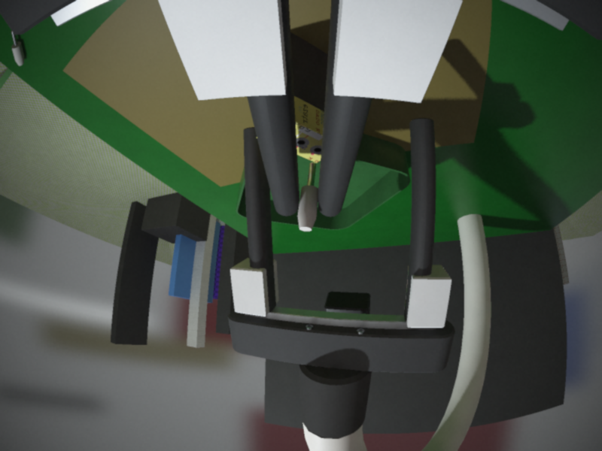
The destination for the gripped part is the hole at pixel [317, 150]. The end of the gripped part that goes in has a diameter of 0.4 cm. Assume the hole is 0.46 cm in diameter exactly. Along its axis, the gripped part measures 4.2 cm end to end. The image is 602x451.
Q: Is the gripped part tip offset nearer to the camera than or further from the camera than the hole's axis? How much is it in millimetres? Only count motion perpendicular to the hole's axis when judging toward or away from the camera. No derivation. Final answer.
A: Further, 4.6 mm
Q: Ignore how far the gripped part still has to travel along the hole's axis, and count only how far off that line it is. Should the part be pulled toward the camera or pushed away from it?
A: pulled
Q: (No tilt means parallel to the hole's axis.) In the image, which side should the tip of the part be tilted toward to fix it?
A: Left
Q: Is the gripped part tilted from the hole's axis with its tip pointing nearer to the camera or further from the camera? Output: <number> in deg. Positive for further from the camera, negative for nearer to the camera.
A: 1
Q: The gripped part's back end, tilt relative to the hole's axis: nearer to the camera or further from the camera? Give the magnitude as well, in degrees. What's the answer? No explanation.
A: Nearer, 1 degree
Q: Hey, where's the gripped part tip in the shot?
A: (313, 163)
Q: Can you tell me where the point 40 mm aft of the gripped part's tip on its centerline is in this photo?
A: (305, 225)
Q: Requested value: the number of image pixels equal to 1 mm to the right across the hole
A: 1.7
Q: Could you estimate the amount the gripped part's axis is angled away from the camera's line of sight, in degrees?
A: 56 degrees
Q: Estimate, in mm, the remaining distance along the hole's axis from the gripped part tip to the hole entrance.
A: 6.8 mm
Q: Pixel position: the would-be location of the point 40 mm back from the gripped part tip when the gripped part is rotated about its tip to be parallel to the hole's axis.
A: (312, 226)
